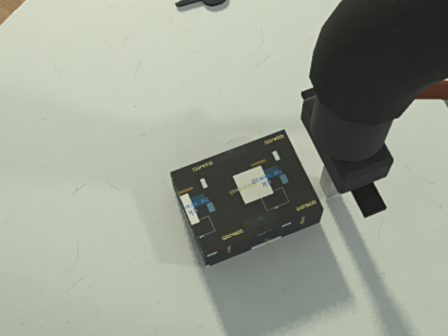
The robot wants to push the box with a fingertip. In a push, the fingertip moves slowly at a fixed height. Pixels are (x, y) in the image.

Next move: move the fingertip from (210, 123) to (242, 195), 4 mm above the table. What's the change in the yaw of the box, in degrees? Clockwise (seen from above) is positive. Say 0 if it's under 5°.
0

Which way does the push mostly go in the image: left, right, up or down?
down
